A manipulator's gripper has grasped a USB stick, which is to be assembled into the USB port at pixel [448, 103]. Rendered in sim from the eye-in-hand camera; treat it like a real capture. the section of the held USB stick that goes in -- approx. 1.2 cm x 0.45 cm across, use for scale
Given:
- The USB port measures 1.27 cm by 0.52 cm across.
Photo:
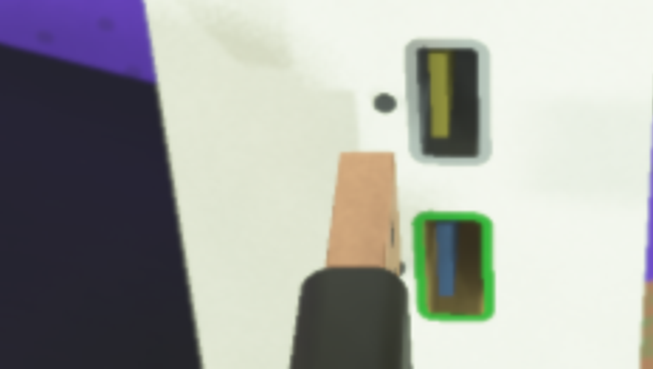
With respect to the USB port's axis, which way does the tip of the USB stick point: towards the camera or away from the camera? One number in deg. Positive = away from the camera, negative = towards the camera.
0

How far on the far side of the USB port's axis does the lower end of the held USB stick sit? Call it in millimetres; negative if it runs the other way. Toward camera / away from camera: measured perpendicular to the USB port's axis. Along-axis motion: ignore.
5

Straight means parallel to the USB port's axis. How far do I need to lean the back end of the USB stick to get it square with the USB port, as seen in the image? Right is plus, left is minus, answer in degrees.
-2°

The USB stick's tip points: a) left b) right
a

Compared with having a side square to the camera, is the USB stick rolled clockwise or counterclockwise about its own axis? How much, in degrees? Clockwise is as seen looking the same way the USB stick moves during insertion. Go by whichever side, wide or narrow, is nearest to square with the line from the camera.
7 deg counterclockwise
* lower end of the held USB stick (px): (371, 201)
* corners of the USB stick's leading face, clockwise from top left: (339, 149), (395, 149), (401, 251), (348, 251)
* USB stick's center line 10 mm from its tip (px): (360, 304)
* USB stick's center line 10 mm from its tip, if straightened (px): (355, 304)
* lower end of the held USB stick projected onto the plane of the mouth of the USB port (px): (381, 136)
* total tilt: 2 deg
